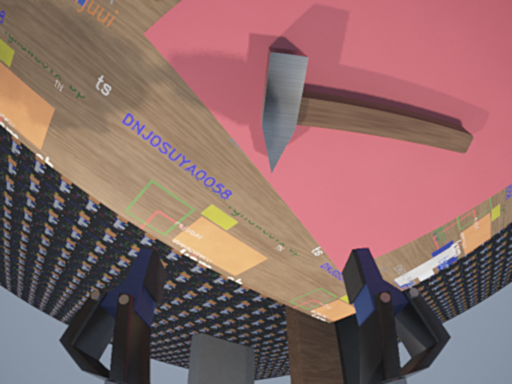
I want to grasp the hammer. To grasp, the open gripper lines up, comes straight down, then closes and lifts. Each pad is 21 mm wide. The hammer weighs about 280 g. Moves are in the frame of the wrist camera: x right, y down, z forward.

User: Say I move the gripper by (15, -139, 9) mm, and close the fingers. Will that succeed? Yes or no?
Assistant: No

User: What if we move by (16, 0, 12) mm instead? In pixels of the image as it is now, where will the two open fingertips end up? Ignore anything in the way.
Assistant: (196, 257) and (364, 253)

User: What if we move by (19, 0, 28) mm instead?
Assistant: (207, 251) and (359, 247)
